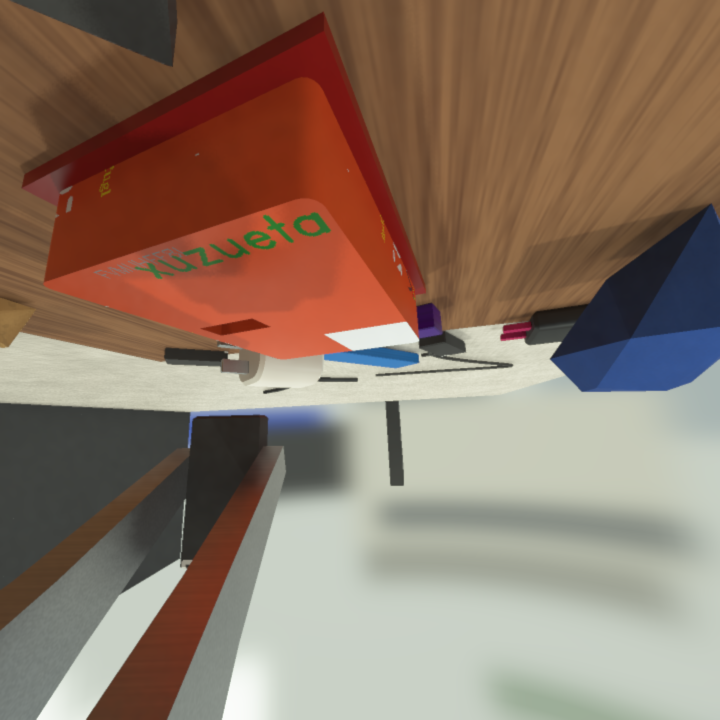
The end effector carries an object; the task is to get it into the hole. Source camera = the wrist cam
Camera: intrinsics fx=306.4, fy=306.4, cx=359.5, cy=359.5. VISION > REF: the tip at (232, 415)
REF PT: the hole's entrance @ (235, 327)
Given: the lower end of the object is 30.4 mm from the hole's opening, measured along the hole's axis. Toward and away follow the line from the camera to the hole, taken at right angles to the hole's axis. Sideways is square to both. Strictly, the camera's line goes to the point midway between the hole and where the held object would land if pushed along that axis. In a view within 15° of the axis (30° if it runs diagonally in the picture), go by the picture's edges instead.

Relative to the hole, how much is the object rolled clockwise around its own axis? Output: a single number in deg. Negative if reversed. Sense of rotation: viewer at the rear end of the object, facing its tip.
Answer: 20

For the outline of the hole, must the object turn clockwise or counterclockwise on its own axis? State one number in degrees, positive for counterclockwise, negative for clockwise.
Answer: 20

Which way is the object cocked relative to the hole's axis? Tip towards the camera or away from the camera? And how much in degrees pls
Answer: towards, 1°

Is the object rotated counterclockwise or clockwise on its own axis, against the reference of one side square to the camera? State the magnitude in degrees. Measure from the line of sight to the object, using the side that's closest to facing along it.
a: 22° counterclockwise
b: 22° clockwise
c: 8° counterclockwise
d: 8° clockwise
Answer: a

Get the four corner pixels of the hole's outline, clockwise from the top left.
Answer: (199, 328), (252, 318), (271, 326), (221, 335)

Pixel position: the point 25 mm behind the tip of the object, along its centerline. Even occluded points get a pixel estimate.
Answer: (227, 495)

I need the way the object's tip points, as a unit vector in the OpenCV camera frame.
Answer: [-0.02, -0.98, 0.20]

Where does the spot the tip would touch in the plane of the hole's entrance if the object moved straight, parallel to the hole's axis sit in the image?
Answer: (235, 328)

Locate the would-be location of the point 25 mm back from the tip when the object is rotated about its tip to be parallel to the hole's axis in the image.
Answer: (228, 495)
